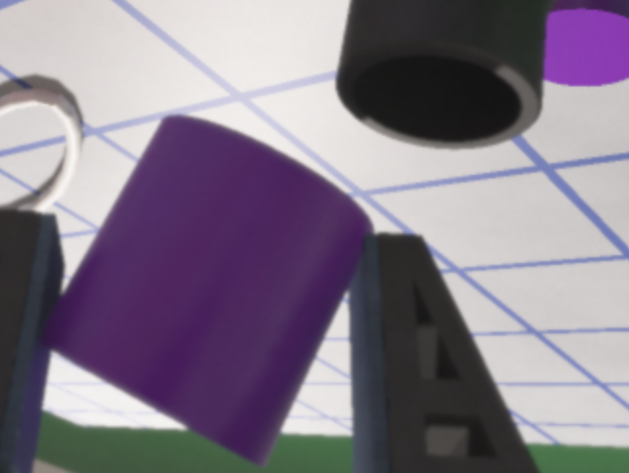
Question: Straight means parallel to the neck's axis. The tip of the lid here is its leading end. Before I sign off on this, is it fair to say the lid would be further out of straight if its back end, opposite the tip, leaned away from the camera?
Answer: Yes

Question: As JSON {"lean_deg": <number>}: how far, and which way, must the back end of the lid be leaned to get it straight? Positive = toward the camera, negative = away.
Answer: {"lean_deg": 10}

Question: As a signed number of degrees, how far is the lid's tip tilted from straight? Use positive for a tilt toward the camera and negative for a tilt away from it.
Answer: +10°

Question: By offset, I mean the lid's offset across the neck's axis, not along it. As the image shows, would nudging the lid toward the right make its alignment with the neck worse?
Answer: No

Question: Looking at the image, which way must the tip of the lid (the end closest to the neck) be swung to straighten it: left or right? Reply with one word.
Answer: left

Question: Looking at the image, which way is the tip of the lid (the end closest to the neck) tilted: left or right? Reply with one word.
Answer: right

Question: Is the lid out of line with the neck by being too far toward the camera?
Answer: No

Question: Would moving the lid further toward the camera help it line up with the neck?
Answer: Yes
